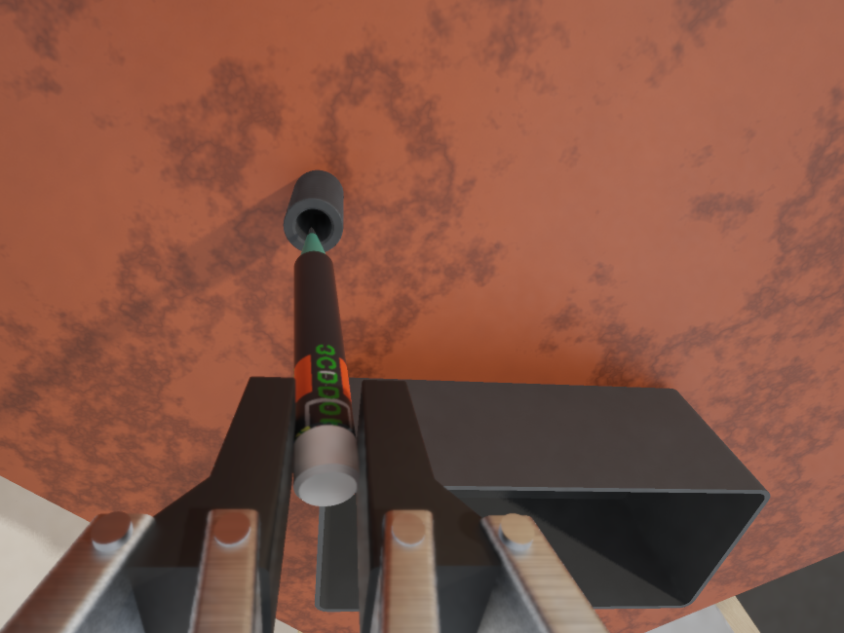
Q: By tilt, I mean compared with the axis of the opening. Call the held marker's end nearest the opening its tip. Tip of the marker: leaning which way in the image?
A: Left
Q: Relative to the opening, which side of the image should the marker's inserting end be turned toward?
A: Right
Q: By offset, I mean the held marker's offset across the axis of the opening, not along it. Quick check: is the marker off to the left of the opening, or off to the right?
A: It's off to the left.
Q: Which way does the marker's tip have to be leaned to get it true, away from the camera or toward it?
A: Away
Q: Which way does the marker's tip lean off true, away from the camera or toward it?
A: Toward
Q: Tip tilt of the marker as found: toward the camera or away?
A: As found, the tip is tilted 4° toward the camera.
